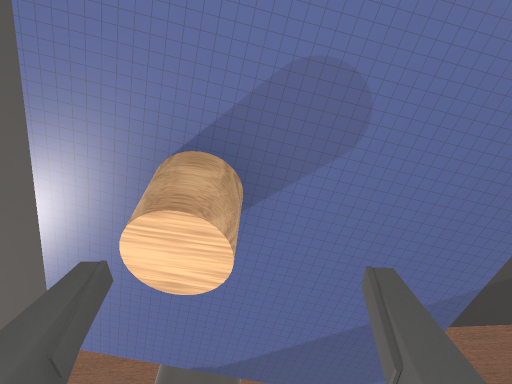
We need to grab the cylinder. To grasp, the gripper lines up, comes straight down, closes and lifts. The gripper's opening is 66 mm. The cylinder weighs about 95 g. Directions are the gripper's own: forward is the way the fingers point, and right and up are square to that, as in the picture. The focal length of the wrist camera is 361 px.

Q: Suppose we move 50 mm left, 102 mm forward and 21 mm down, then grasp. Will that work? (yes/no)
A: no

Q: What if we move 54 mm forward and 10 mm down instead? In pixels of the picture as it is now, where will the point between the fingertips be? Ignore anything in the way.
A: (249, 191)

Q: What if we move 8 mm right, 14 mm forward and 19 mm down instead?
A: (266, 282)

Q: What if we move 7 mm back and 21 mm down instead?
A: (236, 344)
